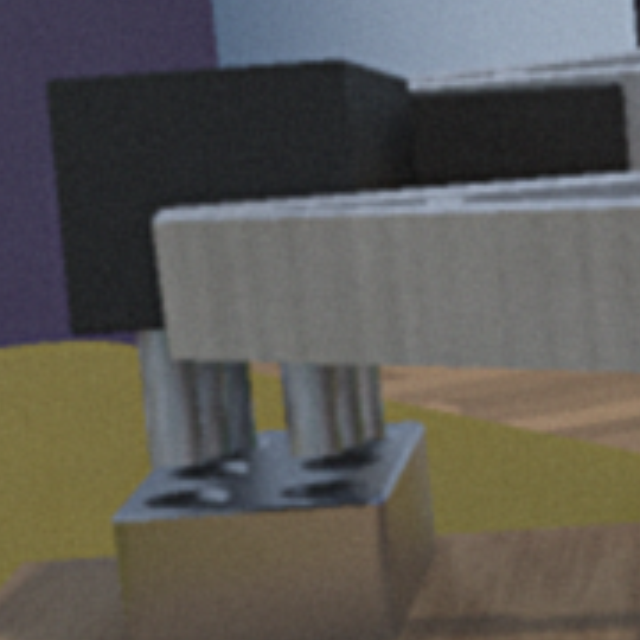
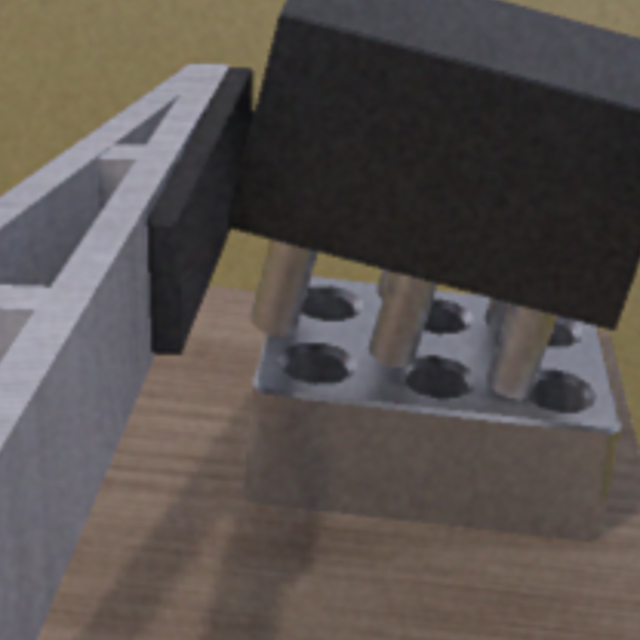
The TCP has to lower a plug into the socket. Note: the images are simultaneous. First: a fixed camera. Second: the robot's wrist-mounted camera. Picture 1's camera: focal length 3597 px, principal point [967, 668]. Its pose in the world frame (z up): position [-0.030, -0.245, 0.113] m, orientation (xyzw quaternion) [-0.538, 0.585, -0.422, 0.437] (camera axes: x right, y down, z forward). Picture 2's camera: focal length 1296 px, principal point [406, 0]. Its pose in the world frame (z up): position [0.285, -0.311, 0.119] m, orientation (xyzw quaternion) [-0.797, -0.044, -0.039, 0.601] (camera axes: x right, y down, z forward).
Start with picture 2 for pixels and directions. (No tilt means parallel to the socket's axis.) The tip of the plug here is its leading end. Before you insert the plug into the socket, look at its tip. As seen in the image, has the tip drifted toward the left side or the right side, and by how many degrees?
The left side, 8 degrees
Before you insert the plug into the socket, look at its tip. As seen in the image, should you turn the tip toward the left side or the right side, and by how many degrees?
The right side, 8 degrees
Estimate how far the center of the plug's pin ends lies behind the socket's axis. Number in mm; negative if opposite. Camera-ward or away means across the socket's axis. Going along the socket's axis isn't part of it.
-0.9
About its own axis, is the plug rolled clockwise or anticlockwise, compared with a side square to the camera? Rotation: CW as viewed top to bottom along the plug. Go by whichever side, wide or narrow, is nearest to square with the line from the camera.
anticlockwise
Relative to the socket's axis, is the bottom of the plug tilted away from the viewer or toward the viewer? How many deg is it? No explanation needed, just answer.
toward, 1°
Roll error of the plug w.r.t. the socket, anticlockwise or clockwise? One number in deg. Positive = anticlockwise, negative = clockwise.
-1
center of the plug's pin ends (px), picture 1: [272, 451]
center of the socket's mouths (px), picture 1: [275, 466]
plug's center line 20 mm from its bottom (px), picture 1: [251, 227]
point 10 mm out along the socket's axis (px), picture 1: [263, 358]
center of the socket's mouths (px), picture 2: [437, 344]
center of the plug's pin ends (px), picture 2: [394, 323]
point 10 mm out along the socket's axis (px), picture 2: [449, 258]
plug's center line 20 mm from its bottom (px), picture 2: [446, 149]
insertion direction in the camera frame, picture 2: [-0.12, 0.95, 0.27]
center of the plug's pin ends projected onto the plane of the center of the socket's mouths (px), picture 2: [392, 343]
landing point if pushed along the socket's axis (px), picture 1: [275, 476]
